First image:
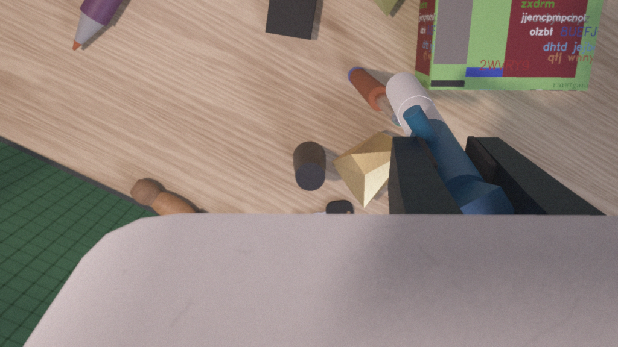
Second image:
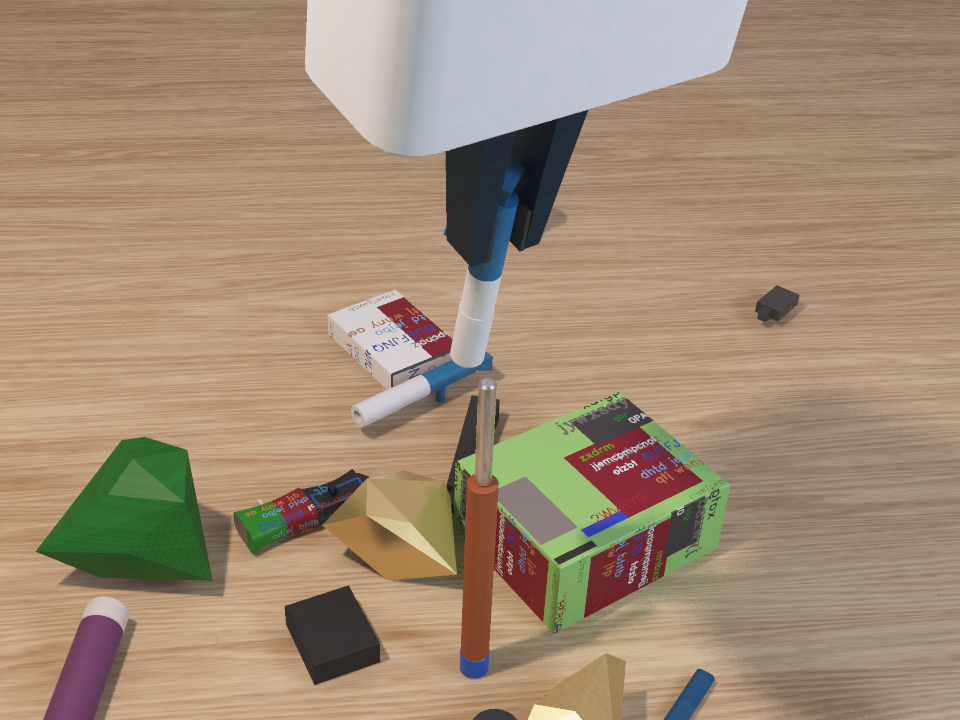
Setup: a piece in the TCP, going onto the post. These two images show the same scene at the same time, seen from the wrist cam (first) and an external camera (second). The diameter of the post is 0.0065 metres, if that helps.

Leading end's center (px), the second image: (466, 355)
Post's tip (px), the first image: (400, 118)
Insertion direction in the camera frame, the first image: [-0.01, -0.30, 0.96]
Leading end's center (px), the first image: (402, 88)
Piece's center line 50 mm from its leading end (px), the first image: (436, 149)
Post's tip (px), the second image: (487, 382)
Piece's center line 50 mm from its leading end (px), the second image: (488, 253)
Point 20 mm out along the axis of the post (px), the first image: (412, 129)

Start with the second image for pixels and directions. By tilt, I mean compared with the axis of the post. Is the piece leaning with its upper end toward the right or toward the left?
Its upper end is leaning toward the right.

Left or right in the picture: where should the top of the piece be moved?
Left
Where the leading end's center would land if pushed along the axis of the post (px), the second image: (466, 366)
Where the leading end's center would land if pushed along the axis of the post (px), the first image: (400, 86)

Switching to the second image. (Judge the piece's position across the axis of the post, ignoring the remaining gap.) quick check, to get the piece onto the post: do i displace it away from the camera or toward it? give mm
toward the camera, 8.9 mm
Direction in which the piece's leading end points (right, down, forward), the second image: [-0.15, 0.68, 0.72]
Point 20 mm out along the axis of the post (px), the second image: (489, 336)
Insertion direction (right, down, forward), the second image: [-0.03, 0.80, 0.61]

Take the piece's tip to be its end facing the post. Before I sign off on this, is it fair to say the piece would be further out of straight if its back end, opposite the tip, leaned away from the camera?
No

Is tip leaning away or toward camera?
away

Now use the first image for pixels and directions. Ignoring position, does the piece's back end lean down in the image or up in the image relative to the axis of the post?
Down

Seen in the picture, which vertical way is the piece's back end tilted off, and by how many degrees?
Down, 12°
